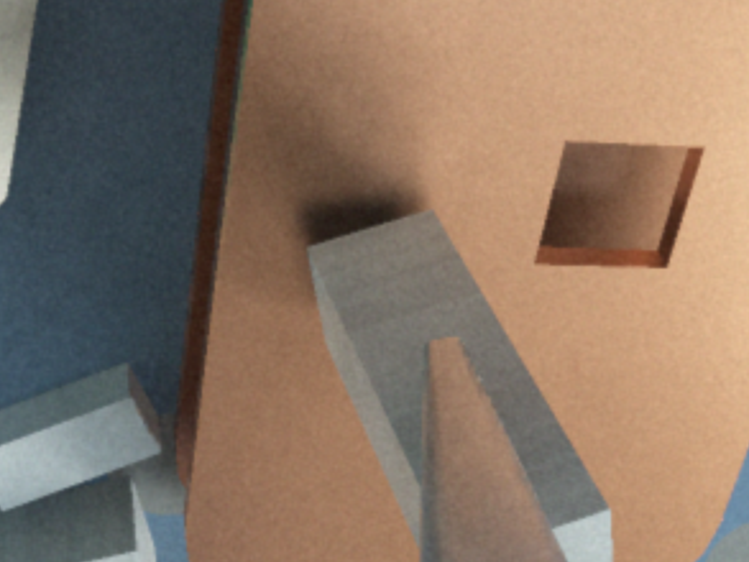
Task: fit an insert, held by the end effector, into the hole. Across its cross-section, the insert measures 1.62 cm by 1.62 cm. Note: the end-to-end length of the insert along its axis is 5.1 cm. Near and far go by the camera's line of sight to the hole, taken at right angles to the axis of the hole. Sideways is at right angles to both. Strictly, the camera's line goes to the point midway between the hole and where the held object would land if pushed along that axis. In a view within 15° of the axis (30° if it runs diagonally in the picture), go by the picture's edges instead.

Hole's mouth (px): x=618, y=206
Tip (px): x=378, y=277
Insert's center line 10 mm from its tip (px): x=404, y=327
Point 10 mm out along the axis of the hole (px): x=642, y=251
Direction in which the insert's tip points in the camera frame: [-0.29, -0.60, 0.75]
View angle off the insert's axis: 43°
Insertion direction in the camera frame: [-0.16, -0.57, 0.81]
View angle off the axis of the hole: 38°
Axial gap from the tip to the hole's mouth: 3.0 mm
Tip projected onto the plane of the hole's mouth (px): x=373, y=263
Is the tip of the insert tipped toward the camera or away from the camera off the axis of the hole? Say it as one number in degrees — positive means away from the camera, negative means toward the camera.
-6
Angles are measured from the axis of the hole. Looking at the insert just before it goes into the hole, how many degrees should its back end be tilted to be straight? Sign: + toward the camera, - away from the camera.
+6°
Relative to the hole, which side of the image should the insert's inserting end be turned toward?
Right
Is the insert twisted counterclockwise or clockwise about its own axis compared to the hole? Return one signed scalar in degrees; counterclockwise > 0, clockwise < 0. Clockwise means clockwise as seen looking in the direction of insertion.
17
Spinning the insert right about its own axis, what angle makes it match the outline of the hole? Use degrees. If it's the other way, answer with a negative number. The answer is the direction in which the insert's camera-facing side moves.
17
